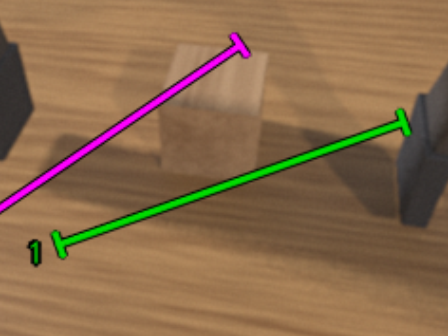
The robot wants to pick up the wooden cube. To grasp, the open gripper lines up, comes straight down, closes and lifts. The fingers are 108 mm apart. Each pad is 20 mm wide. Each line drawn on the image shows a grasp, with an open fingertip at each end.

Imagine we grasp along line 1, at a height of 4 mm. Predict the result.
It slips out as the fingers close.
